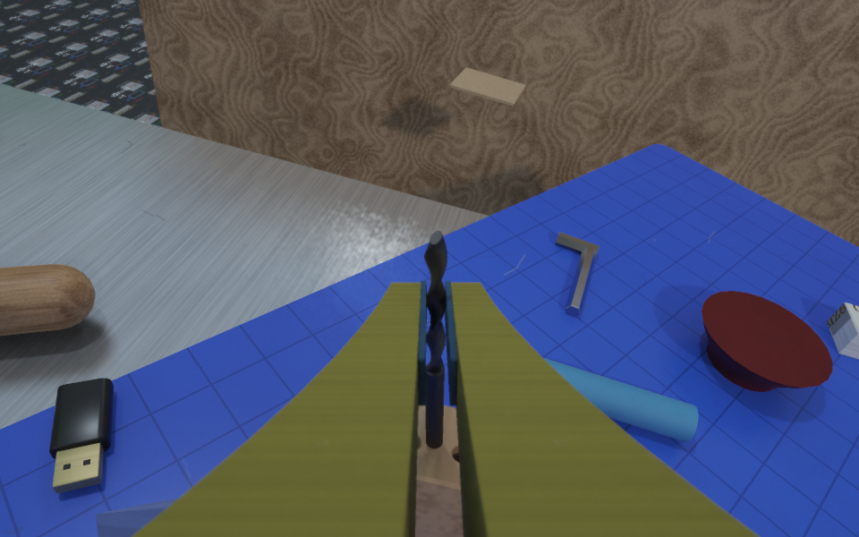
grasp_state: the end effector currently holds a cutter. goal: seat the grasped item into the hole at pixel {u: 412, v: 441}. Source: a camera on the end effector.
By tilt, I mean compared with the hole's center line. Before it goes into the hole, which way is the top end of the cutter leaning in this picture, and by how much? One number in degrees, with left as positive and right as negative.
9.0°
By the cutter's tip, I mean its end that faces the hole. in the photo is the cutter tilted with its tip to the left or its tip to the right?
right
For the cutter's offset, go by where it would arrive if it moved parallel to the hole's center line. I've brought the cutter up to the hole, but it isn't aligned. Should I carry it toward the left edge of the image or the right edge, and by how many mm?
The left edge, 5.8 mm
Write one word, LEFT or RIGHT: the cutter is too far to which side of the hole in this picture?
RIGHT
